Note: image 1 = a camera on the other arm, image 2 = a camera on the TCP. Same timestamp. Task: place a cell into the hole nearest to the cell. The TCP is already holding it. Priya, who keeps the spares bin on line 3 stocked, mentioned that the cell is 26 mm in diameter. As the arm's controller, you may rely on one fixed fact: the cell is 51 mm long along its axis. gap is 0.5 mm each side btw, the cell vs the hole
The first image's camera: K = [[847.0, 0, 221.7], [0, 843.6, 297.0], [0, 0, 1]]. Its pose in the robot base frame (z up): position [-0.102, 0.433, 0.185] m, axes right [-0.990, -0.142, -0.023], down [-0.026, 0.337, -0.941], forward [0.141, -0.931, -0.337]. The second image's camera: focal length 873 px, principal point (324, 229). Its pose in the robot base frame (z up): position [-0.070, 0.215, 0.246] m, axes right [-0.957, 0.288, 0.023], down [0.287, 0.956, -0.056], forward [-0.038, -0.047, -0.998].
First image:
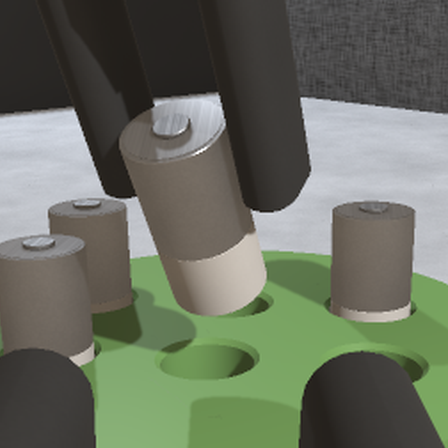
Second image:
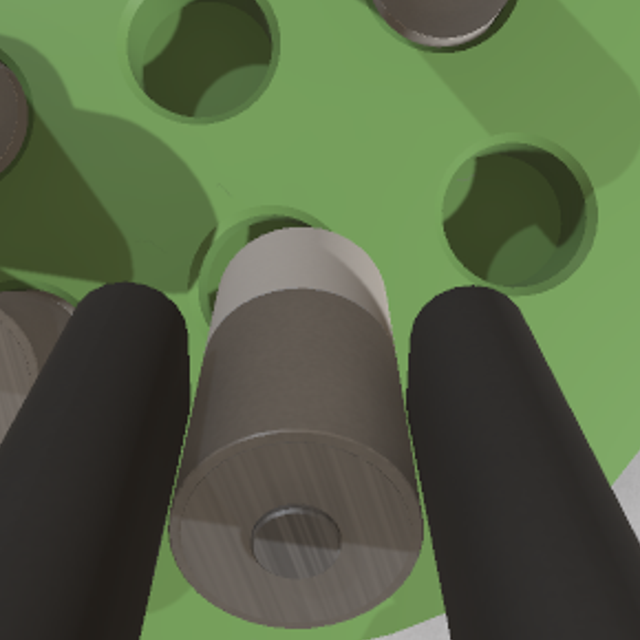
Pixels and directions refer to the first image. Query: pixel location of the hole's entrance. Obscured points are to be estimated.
(207, 357)

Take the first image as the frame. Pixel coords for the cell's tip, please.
(219, 282)

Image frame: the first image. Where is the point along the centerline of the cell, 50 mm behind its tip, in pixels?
(172, 128)

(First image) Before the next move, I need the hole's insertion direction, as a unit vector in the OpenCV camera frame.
[0.02, 0.94, 0.34]

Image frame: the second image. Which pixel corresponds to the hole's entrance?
(271, 287)

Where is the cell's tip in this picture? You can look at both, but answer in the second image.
(302, 303)

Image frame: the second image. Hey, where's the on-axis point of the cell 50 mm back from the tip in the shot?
(296, 537)

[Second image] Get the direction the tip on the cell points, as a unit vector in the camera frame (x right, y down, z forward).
[-0.01, -0.40, 0.92]

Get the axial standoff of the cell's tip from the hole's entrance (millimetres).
24 mm

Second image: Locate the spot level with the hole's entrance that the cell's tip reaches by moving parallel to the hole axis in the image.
(302, 299)

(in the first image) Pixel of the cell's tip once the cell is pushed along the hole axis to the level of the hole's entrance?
(221, 363)

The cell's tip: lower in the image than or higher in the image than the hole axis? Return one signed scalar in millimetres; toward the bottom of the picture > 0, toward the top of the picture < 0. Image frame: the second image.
2

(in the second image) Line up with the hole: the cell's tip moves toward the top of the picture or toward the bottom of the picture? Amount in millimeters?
Up, 2 mm

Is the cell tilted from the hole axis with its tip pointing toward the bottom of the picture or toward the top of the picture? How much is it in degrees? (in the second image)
Up, 26.6°

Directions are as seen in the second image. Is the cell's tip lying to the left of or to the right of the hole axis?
Right

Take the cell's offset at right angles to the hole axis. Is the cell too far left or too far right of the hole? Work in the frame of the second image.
right

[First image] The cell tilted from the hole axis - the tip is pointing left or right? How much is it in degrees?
Right, 11.8°

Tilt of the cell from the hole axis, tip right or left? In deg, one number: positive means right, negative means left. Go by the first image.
11.8

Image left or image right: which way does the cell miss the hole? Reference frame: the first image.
Image right

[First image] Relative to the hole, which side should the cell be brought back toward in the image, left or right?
Left
